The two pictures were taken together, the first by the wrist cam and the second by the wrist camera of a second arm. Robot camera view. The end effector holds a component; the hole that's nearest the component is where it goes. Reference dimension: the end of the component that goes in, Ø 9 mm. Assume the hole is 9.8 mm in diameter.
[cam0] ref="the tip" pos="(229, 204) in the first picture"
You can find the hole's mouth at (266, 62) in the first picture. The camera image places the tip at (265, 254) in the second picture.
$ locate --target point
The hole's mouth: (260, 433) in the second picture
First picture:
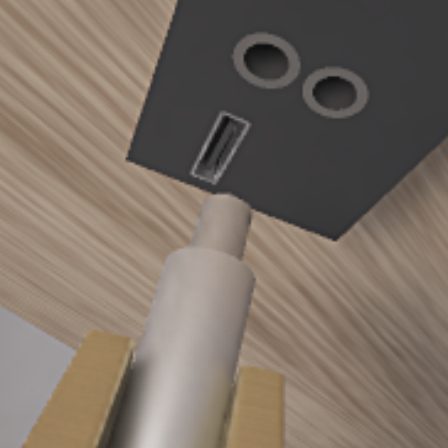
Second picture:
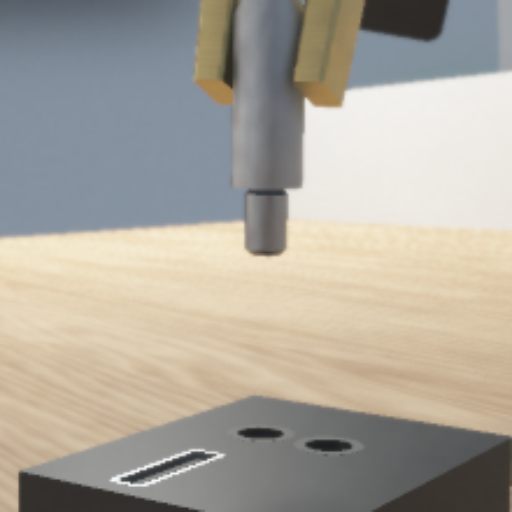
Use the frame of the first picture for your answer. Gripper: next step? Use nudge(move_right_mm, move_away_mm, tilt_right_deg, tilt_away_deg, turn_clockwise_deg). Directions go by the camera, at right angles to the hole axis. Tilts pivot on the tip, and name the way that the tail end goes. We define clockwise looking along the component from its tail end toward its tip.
nudge(0.0, 0.2, 0, 0, 0)
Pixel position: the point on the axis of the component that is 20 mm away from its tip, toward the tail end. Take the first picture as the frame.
(201, 305)
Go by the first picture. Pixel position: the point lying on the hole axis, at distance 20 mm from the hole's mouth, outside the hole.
(248, 131)
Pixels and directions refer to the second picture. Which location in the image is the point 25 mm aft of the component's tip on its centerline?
(267, 133)
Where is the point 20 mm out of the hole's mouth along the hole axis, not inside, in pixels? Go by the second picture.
(263, 339)
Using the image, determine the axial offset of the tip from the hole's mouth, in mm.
38
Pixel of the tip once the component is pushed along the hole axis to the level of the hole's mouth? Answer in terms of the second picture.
(261, 433)
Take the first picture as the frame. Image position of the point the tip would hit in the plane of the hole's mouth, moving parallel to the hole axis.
(266, 61)
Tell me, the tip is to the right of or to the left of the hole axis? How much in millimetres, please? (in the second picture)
0 mm
